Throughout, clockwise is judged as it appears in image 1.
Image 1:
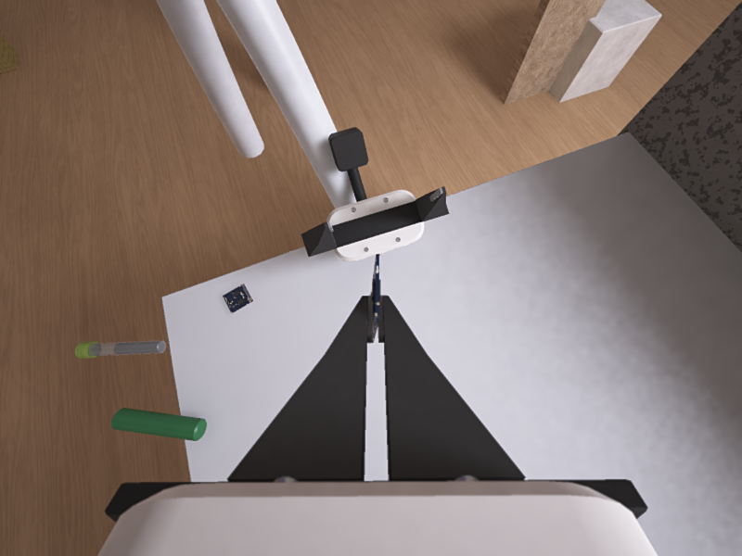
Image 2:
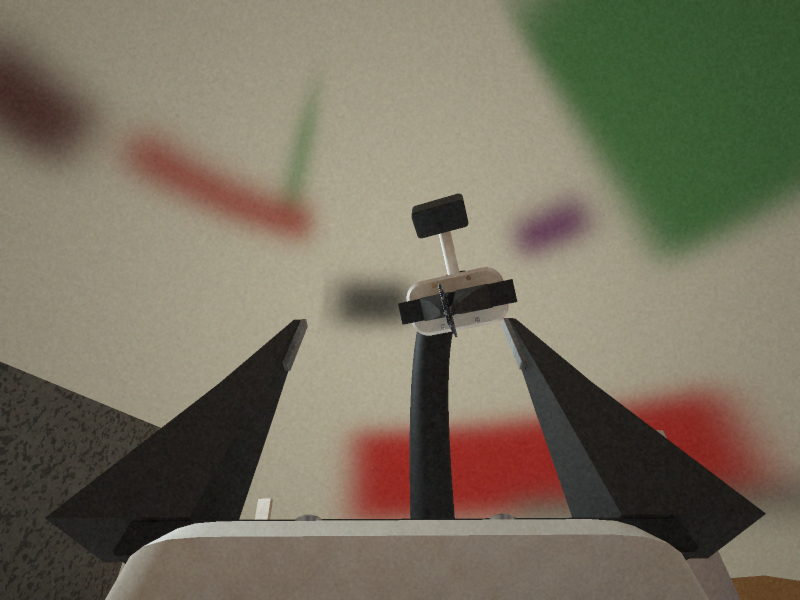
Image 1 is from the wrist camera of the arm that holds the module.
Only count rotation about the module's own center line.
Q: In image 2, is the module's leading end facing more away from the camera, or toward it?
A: Toward
